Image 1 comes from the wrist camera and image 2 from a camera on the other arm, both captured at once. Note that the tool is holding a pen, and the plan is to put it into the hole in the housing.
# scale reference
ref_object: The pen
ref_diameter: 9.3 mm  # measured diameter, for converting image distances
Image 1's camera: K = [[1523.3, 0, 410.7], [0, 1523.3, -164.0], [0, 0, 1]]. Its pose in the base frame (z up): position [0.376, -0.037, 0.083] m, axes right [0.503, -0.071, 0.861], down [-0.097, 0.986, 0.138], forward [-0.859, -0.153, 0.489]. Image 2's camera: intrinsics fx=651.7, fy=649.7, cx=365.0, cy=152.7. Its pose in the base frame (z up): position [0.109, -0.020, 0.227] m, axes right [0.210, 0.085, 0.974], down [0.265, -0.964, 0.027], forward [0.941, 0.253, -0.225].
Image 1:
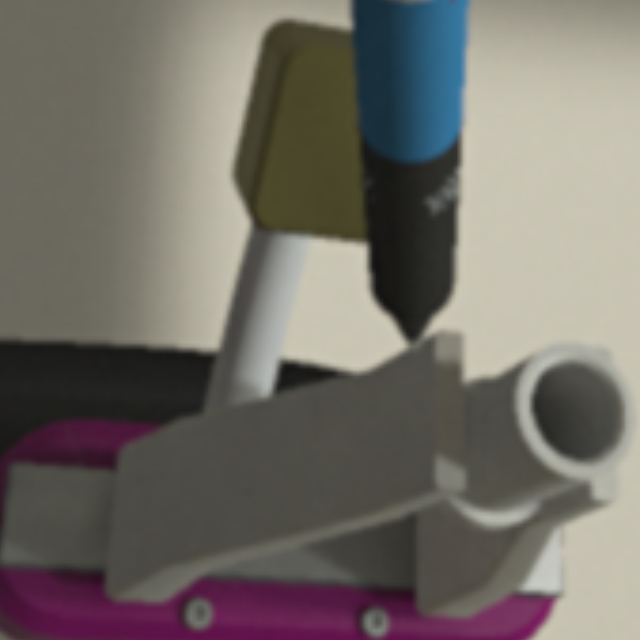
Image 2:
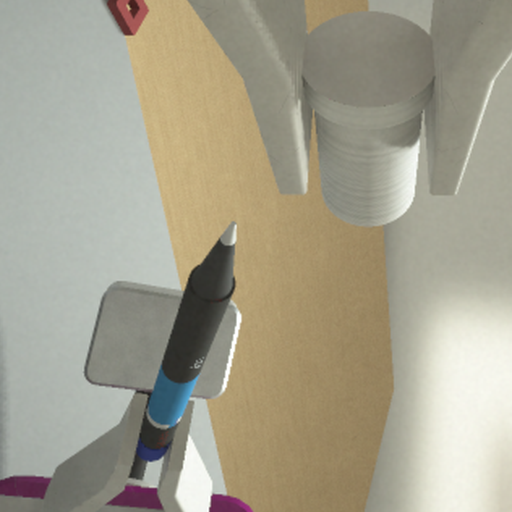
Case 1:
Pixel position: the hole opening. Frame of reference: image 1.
(576, 408)
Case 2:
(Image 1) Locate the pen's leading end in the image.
(412, 346)
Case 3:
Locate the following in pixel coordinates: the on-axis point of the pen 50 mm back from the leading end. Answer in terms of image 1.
(410, 153)
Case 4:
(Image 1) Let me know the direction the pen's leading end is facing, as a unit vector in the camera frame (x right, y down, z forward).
[0.00, 0.62, 0.79]
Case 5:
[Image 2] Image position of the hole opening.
(368, 187)
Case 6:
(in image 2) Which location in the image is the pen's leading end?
(233, 223)
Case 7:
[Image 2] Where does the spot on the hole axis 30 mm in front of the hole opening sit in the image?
(367, 270)
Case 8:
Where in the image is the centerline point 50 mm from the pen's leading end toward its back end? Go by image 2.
(187, 349)
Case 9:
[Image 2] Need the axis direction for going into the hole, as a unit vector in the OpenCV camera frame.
[0.00, -0.62, -0.78]
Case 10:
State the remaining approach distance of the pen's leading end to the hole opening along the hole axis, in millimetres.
6 mm
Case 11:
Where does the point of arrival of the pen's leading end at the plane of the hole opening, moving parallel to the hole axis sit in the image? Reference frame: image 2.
(228, 205)
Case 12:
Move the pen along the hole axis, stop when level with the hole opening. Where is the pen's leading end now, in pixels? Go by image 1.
(396, 357)
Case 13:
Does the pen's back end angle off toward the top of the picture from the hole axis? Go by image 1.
Yes
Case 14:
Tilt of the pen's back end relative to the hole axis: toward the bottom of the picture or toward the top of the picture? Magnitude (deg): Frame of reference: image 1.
Up, 15.0°
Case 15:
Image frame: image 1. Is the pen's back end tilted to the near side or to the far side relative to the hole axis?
Near side
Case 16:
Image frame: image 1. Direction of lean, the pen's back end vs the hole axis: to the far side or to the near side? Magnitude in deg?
Near side, 15.0°
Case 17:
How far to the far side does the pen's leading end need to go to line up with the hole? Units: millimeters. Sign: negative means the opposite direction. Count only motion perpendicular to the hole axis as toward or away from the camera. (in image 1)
18
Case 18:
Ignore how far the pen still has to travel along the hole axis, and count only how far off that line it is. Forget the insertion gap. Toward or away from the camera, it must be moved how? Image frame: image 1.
Away from the camera
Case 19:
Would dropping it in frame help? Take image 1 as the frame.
Yes
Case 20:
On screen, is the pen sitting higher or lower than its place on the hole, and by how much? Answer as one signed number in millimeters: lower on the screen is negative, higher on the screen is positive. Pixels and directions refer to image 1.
+16 mm
